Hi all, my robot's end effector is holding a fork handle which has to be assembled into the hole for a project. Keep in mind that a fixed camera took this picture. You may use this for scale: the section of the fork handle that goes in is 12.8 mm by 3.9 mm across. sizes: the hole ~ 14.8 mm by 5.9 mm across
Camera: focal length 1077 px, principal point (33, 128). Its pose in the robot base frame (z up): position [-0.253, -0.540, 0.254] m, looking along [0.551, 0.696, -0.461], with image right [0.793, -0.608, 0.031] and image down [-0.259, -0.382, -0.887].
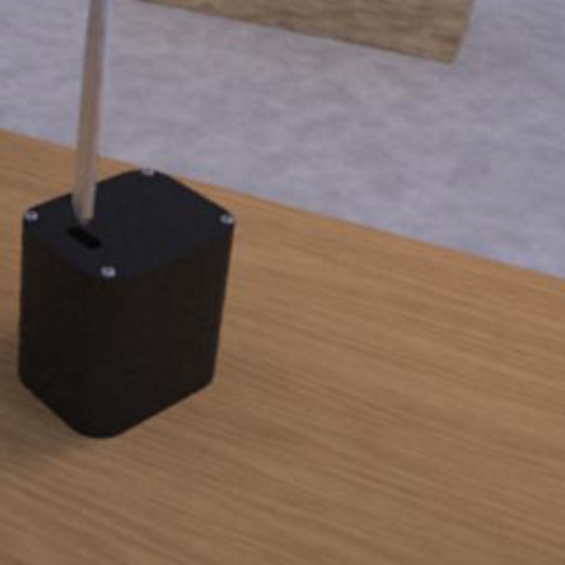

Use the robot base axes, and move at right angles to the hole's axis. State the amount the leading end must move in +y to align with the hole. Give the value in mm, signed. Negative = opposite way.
2

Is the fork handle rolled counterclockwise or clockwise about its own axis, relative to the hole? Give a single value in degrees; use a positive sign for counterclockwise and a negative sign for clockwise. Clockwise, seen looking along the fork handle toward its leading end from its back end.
-22

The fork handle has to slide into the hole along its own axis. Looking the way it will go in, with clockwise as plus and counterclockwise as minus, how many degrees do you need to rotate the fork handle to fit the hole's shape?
-22°

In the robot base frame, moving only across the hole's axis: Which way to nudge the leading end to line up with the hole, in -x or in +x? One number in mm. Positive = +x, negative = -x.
3

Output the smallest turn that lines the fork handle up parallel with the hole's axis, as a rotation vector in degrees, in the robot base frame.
[0, -2, 0]

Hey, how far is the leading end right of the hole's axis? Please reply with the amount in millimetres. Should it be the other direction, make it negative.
-1

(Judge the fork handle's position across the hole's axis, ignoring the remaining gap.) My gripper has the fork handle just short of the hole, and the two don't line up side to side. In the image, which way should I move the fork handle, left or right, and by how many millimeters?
Right, 1 mm

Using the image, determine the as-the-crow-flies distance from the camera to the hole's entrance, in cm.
34.8 cm

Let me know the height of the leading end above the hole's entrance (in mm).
9 mm

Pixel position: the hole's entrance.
(83, 237)

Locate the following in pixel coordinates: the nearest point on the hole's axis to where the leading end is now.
(85, 213)

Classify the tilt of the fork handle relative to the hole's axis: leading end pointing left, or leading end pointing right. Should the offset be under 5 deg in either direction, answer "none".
none

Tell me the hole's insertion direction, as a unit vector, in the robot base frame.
[0.00, 0.00, -1.00]

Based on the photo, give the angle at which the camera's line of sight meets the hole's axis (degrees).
57 deg

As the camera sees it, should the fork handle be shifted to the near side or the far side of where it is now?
the far side

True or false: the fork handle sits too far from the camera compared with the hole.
False

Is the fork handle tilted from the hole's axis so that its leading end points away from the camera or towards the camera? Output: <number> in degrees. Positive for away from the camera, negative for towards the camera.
-1

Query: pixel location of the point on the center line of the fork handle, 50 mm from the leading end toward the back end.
(94, 73)

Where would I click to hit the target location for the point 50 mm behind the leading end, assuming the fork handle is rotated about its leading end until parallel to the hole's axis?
(90, 74)

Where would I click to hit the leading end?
(81, 218)

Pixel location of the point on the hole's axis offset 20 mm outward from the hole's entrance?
(87, 183)
